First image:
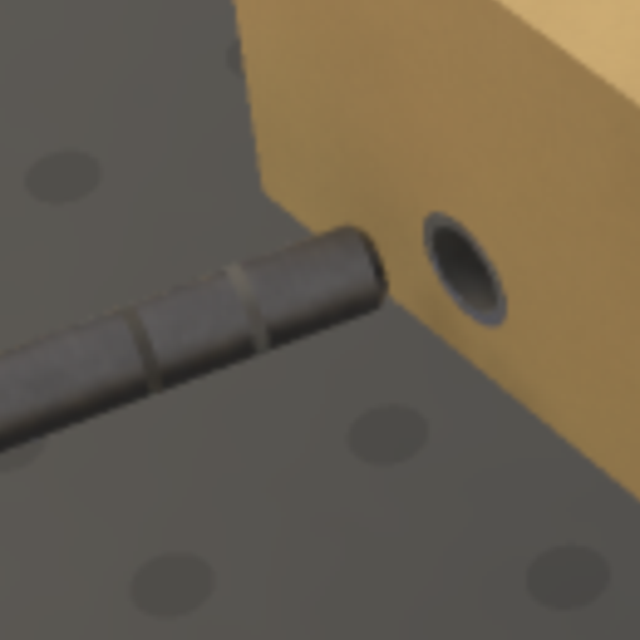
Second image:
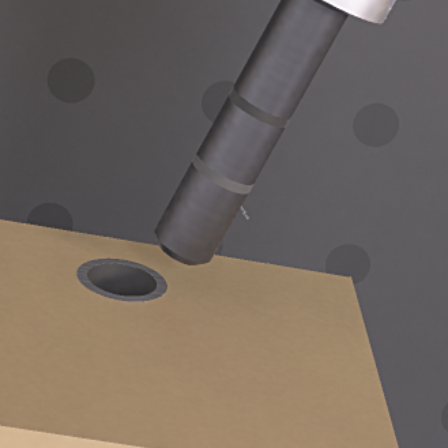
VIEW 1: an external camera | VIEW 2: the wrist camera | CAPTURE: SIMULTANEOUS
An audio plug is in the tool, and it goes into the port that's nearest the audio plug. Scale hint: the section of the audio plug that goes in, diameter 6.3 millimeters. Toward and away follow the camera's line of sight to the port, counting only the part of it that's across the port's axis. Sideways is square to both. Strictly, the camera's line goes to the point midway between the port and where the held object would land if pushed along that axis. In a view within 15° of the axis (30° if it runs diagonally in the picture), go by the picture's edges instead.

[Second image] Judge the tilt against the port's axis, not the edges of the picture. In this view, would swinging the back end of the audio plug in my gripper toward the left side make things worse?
No
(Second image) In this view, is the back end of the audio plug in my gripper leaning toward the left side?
No
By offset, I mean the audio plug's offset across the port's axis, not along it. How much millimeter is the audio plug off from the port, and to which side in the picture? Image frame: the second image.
4.9 mm to the right
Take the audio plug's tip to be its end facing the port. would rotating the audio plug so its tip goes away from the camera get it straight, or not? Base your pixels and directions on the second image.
yes
